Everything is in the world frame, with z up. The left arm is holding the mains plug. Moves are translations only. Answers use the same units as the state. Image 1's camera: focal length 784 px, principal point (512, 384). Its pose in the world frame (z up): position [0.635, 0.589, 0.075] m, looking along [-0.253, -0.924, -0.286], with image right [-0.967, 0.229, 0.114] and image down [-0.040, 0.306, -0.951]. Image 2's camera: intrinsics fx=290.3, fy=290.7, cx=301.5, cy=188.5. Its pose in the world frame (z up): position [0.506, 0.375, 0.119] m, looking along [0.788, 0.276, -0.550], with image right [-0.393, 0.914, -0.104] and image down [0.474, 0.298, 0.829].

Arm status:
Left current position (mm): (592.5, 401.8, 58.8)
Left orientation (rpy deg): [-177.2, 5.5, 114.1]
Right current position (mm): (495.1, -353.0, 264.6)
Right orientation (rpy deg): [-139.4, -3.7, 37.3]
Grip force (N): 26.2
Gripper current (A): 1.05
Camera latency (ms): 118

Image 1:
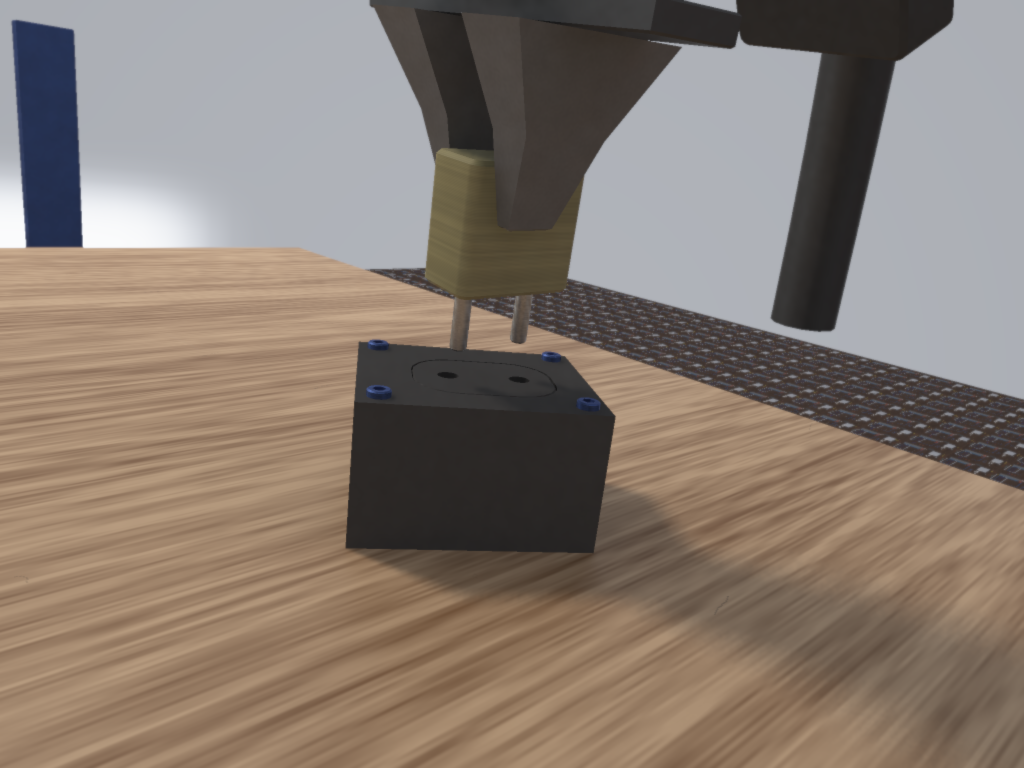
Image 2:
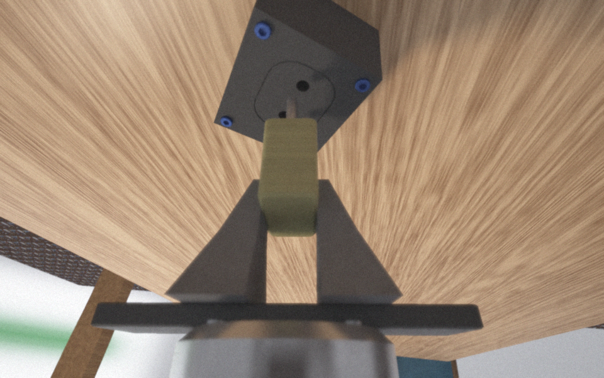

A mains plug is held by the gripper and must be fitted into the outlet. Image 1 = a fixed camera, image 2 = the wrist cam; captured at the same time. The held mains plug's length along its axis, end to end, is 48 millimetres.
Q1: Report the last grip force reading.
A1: 26.2 N

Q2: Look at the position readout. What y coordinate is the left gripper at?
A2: 401.8

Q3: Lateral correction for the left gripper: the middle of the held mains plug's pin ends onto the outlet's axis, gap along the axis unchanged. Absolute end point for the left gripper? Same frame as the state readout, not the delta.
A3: (592.5, 400.4, 58.8)
